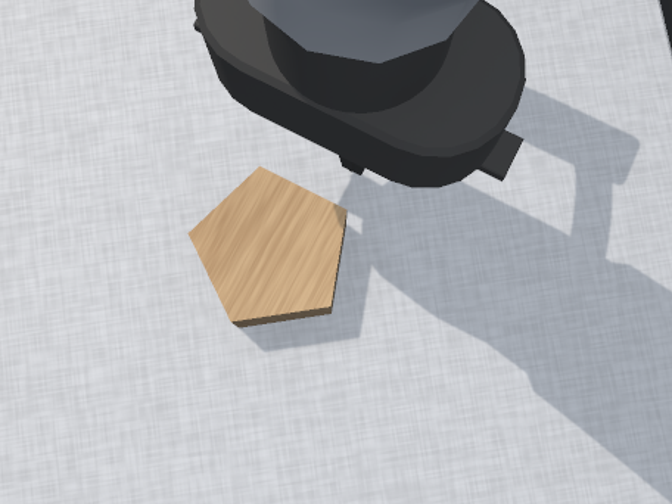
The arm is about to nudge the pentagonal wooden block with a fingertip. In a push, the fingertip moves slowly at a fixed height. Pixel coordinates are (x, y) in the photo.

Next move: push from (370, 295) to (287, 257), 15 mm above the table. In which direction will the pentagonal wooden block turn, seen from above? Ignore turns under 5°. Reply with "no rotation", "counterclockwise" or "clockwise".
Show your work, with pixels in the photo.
In the photo, it goes mostly left.
The center of mass is at (273, 252).
The push's line passes through the center of mass.
Pushing left, through the center of mass, slides it with almost no turn.
Answer: no rotation
